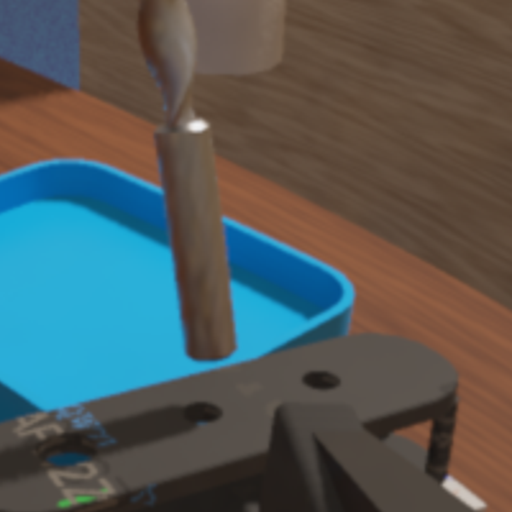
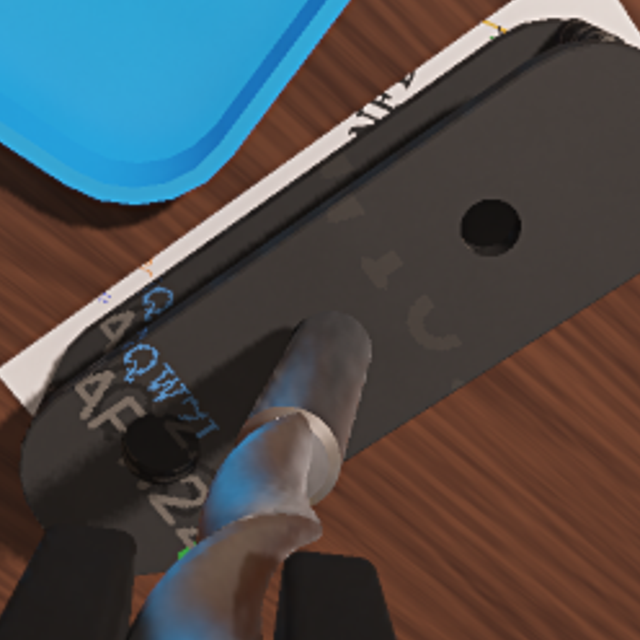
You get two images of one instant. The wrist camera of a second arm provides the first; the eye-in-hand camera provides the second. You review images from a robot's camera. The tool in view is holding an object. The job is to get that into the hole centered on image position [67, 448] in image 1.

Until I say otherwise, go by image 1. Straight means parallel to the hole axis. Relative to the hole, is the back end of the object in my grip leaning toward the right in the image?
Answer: No
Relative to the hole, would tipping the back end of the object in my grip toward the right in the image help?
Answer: Yes
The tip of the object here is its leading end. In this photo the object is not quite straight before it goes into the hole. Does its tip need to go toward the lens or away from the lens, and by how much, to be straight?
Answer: Away from the lens, 9°
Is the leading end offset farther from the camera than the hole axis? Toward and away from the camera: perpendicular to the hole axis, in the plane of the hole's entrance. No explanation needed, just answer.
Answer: Yes
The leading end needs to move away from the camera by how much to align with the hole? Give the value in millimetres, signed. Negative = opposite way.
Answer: -15.4
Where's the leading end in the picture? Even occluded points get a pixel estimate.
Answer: (211, 355)
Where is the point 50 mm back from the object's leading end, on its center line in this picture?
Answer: (174, 81)
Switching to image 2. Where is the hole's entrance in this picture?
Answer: (160, 449)
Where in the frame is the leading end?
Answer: (332, 347)
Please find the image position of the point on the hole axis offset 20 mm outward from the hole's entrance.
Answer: (144, 523)
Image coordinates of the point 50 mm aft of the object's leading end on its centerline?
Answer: (273, 491)
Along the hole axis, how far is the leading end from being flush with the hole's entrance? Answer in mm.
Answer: 10.2 mm
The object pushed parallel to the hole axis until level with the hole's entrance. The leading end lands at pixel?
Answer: (329, 318)
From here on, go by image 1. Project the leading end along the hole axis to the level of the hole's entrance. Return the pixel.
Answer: (210, 403)
